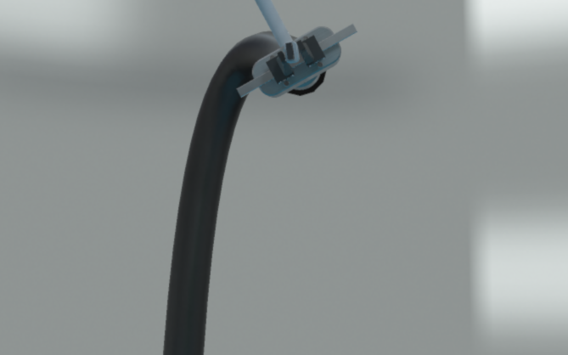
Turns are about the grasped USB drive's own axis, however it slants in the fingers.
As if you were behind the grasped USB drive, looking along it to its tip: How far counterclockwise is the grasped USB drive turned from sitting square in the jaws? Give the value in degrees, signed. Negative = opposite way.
20
